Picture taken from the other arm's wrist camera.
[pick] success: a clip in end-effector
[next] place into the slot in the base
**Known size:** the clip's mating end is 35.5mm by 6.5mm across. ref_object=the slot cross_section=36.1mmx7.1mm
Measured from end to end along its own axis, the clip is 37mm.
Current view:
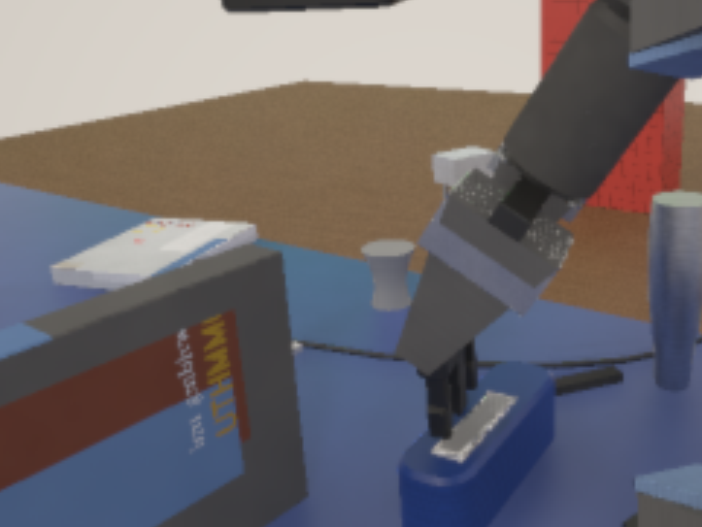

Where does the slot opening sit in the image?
[476, 421]
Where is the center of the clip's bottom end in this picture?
[454, 409]
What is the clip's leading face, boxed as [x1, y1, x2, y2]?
[429, 382, 477, 439]
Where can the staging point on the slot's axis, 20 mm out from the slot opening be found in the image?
[474, 364]
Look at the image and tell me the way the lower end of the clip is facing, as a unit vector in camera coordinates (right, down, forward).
[0.07, 0.93, 0.37]
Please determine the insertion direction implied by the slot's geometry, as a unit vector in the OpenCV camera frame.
[0.04, 0.95, 0.32]
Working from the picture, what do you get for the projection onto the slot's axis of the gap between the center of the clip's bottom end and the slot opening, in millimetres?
2.0 mm
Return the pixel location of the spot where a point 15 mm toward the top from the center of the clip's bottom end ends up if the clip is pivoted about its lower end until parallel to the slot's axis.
[453, 367]
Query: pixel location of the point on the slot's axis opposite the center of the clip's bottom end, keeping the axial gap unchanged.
[476, 415]
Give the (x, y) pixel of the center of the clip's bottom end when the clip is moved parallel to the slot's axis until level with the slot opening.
[455, 415]
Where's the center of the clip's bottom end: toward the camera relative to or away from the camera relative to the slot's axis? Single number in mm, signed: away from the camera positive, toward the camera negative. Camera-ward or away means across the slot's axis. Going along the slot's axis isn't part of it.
4.2
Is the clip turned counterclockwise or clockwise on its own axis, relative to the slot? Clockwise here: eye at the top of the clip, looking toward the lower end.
Counterclockwise
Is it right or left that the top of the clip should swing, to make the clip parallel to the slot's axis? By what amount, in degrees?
Right, 1°
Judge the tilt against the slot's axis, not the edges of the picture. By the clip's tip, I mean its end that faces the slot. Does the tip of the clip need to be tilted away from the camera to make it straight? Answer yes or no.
no
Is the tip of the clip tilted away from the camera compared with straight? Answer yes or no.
yes
